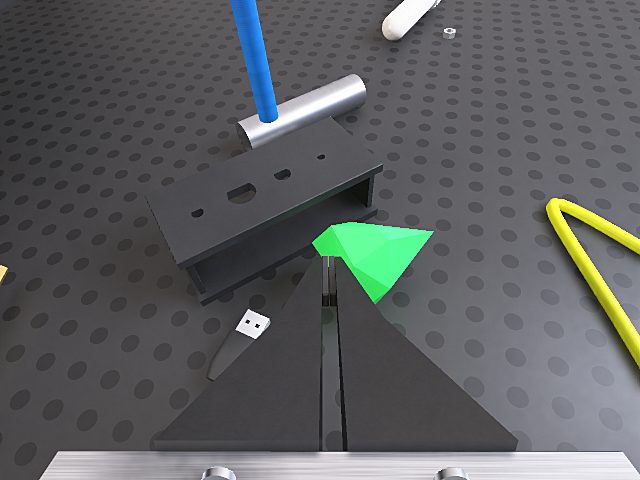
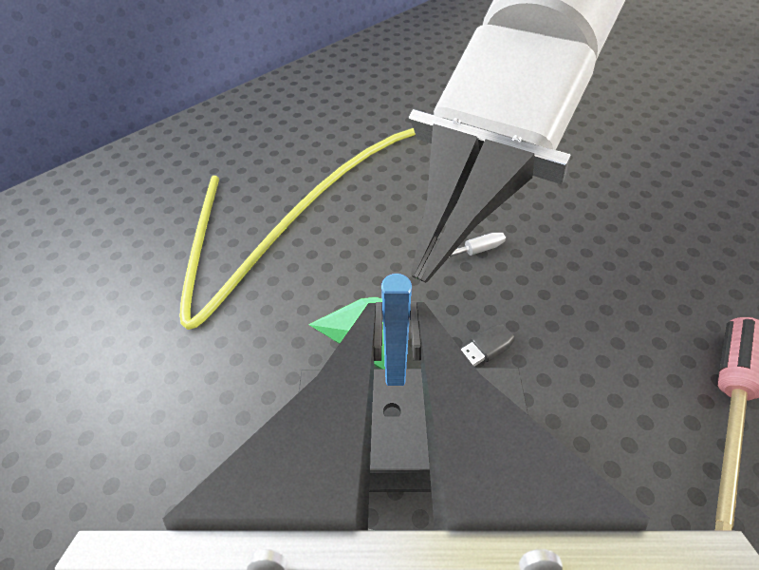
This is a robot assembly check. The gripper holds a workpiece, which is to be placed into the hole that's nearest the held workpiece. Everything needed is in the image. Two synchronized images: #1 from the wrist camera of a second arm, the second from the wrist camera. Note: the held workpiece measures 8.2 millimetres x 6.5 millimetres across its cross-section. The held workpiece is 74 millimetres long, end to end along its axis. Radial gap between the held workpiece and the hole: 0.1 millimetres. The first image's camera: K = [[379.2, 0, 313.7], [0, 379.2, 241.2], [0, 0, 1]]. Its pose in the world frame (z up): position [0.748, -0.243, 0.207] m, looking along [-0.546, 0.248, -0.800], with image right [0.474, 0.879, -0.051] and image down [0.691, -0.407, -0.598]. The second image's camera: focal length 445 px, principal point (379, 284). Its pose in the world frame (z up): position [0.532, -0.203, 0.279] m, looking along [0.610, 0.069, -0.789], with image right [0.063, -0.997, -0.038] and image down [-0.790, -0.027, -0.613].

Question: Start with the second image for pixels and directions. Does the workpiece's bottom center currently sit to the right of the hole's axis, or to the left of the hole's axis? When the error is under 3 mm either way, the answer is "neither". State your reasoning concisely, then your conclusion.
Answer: Bottom at (395, 380), hole at (392, 411)
Gap along the axis ≈ 33.1 mm
Pushed straight in, it lands at (396, 411)
Its miss has a component of 4.2 px to the right
Scale that way ≈ 2.12 px/mm
Offset = 4.2 / 2.12 = 2.0 mm
=> neither
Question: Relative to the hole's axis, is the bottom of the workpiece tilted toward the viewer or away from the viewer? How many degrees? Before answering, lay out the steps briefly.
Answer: Bottom at (395, 380)
50 mm back along its center line: (396, 324)
If it were straight, that would be at (394, 311)
The difference has a component of 12.7 px toward the viewer
At about 2.61 px/mm, that's 12.7 / 2.61 = 4.9 mm
Its rear end leans asin(4.9 / 50) = 6° that way, so its bottom points away from the viewer
=> away, 6 deg
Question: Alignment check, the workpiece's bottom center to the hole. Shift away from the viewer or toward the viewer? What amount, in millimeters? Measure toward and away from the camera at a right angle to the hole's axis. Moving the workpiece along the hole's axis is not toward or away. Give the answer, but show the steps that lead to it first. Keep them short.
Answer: The second image: bottom at (395, 380), hole at (392, 411)
The first image: bottom at (269, 118), hole at (282, 174)
Let g be the gap along the axis, d the offset away from the second image's camera, and s the offset to the right in the second image
s ≈ 2.0 mm
In the second image it looks 12.2 mm out along the axis: 0.37 g + 0.93 d - 0.01 s = 12.2
In the first image it looks 24.0 mm out along the axis: 0.74 g - 0.62 d - 0.27 s = 24.0
Solving: g = 33.1 mm, d = 0.0 mm
=> 0.0 mm
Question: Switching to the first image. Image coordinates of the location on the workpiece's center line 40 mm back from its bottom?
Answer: (246, 15)
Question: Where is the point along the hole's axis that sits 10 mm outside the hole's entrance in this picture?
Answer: (280, 158)
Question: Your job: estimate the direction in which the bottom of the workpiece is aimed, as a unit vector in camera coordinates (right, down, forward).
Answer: [0.11, 0.65, 0.75]
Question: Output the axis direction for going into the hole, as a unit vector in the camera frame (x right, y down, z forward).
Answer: [0.05, 0.60, 0.80]
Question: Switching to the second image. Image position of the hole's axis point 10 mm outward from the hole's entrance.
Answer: (391, 402)
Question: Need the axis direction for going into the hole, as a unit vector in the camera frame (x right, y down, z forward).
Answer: [0.04, 0.61, 0.79]
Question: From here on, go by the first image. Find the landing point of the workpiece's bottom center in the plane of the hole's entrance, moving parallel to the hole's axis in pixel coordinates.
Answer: (278, 175)
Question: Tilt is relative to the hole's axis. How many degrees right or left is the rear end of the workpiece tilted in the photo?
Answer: 3° left.
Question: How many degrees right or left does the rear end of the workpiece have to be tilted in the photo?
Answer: 3° right.
